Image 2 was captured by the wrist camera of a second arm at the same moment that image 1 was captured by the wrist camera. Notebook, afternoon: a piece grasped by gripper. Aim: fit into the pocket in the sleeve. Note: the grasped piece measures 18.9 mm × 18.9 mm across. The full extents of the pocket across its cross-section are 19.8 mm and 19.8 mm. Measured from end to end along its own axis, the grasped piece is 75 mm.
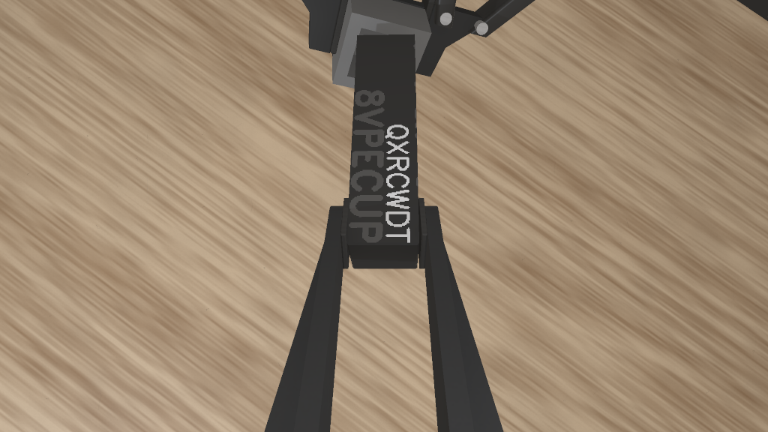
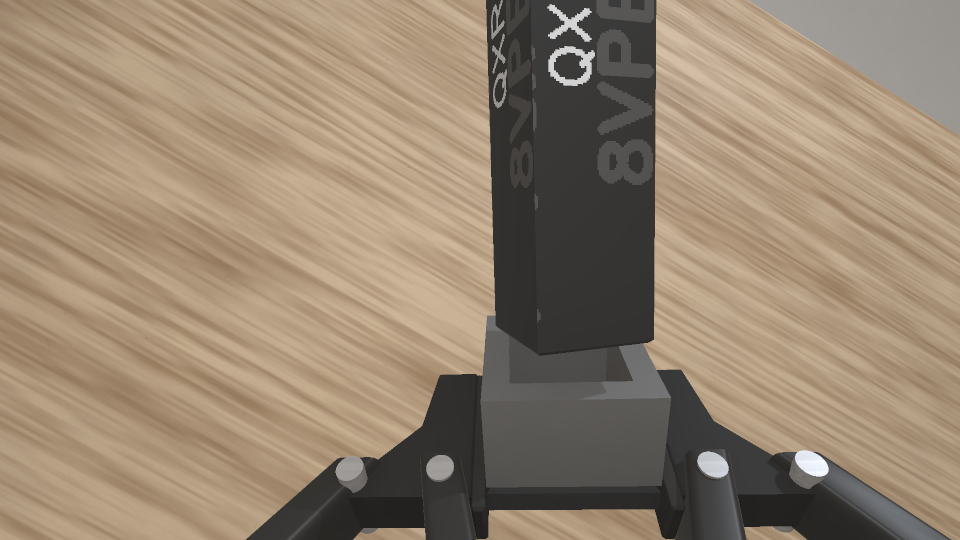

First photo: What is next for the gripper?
Tilt the piece's back end 7° right and 14° toward the camera, pivoting on its tip. Turn it 20° clockwise, as seen from its back end. Shift the piece 2.4 mm left and 5.4 mm away from the camera. Then push it straight in.
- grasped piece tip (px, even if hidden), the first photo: [386, 54]
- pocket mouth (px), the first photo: [380, 59]
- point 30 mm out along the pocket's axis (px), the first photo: [387, 110]
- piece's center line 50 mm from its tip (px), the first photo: [384, 179]
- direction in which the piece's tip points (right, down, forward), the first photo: [0.01, -0.89, 0.45]
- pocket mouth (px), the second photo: [563, 350]
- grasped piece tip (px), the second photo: [568, 335]
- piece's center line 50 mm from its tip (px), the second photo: [564, 15]
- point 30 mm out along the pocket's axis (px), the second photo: [565, 185]
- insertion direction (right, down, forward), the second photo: [0.05, 0.93, 0.37]
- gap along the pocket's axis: 6.4 mm
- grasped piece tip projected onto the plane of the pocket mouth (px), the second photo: [568, 368]
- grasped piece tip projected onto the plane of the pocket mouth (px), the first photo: [385, 44]
